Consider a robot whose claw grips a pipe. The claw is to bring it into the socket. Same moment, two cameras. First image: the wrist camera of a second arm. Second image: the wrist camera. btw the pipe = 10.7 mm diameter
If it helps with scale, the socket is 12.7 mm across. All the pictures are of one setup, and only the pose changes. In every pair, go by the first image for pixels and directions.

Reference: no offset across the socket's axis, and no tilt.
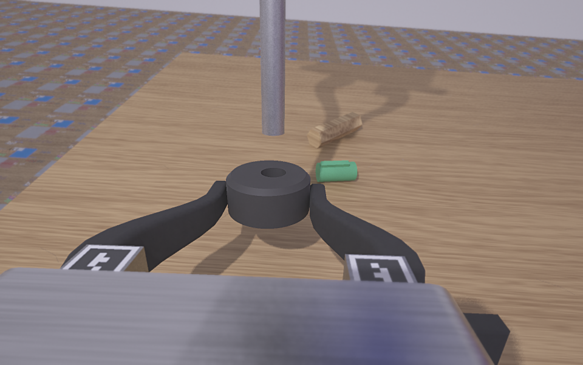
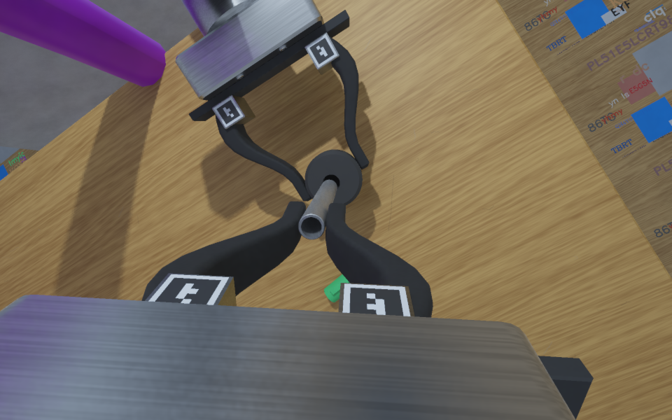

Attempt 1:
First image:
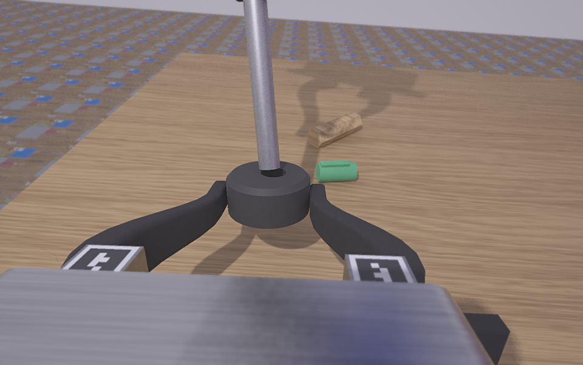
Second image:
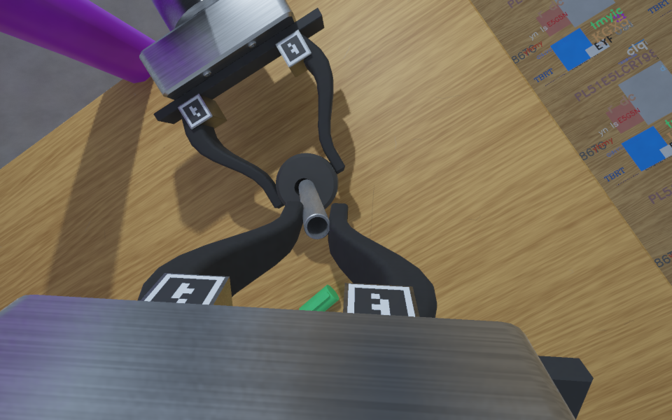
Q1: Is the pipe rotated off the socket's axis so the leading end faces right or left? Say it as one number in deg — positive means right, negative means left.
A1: 4
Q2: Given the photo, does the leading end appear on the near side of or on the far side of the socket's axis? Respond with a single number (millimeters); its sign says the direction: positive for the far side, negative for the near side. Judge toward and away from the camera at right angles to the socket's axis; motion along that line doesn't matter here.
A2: 1
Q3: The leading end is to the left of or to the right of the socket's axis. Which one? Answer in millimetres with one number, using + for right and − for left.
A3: -2
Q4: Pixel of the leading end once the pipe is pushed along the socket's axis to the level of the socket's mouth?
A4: (269, 171)
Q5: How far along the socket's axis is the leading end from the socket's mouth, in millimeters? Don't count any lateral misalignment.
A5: 2 mm

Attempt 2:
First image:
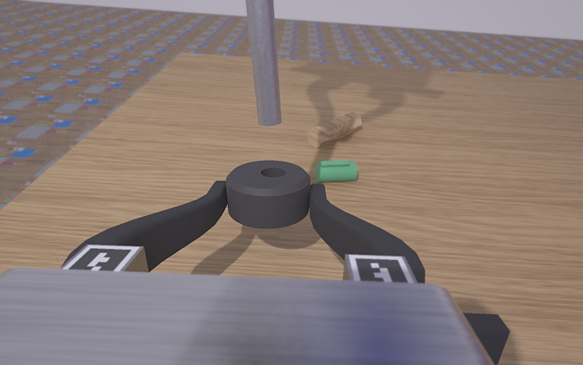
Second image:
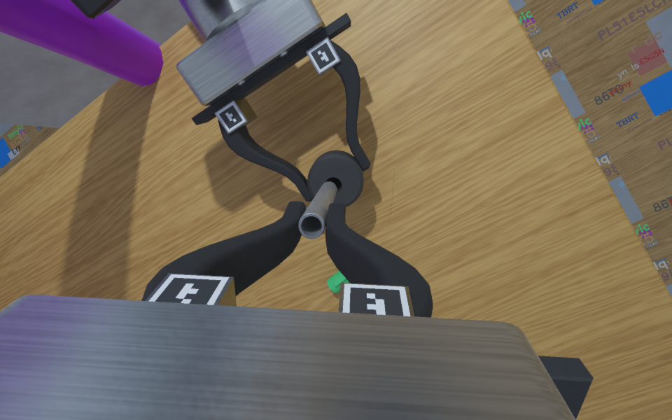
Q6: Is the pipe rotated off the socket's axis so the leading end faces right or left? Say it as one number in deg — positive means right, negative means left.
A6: 4
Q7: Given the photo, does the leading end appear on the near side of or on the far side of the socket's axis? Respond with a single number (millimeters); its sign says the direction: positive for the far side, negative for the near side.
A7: -4
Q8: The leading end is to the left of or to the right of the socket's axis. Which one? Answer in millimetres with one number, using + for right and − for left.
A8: -1
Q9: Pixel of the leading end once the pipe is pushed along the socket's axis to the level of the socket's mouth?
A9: (270, 175)
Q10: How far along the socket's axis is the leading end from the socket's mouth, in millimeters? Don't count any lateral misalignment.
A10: 26 mm

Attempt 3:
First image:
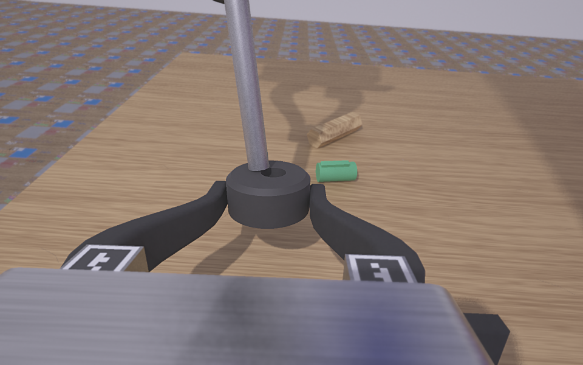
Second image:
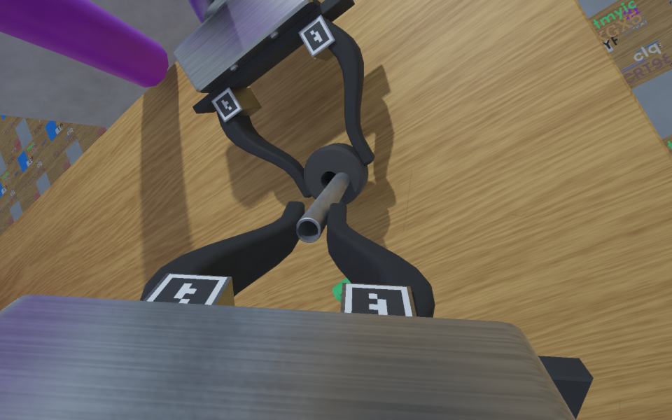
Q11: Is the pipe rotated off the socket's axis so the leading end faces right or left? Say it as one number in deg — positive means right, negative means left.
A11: 6
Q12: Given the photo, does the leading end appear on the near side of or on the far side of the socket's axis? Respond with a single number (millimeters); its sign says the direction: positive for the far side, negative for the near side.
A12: 5
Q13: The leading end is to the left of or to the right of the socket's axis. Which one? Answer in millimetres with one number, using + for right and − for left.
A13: -7
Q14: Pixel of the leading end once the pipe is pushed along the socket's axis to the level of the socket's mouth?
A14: (259, 169)
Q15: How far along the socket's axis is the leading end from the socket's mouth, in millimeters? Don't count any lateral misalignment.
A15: 1 mm

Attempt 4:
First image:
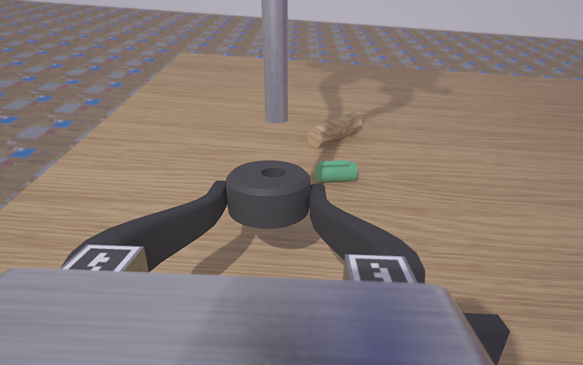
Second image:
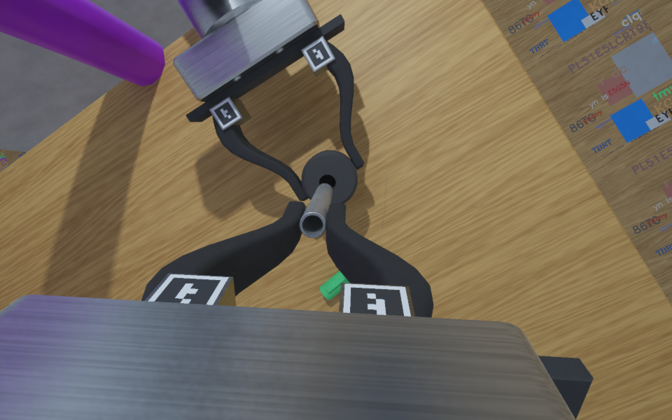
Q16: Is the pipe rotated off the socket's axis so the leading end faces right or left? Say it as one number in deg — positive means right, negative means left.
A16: 1
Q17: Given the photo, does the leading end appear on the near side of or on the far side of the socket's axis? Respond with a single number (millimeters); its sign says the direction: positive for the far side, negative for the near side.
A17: 1
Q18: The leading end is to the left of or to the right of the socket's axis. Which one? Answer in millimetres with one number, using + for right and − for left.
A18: 2
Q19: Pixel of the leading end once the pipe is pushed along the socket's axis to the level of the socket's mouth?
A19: (276, 171)
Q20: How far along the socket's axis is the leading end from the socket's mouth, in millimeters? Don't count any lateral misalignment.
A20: 26 mm
